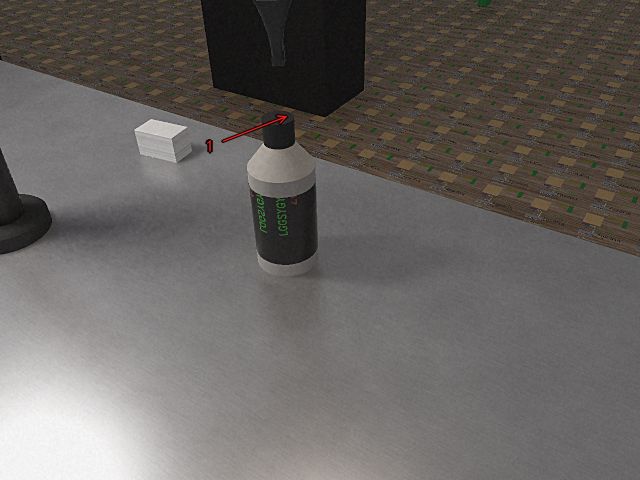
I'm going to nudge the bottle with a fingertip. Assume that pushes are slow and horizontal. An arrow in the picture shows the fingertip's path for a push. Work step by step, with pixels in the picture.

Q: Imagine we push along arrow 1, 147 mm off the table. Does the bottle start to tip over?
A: Center of mass: (284, 205)
Path: (222, 141) to (286, 116)
The push is 147 mm up, and the edge of the base is 31 mm past the center of mass.
Tipping takes table friction over about 0.2, and most tables have more.
Answer: Yes
